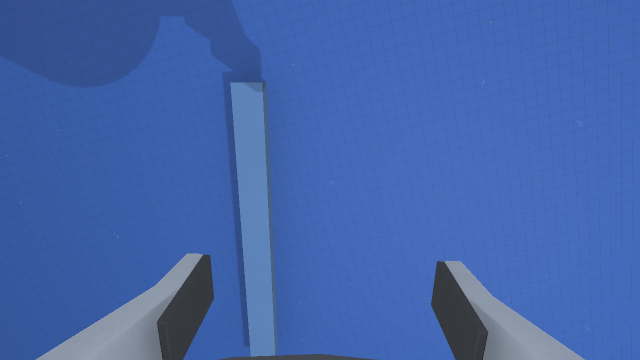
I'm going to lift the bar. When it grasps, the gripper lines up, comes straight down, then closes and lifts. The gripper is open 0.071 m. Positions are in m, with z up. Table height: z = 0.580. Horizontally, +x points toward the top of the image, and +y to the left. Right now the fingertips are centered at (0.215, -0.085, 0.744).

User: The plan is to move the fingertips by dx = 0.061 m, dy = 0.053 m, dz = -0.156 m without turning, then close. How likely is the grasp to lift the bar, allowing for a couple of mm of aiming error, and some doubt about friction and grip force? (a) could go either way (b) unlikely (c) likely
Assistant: c

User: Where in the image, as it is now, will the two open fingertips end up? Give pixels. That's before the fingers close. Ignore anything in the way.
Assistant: (202, 77) and (301, 79)

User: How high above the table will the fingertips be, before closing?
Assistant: 0.008 m
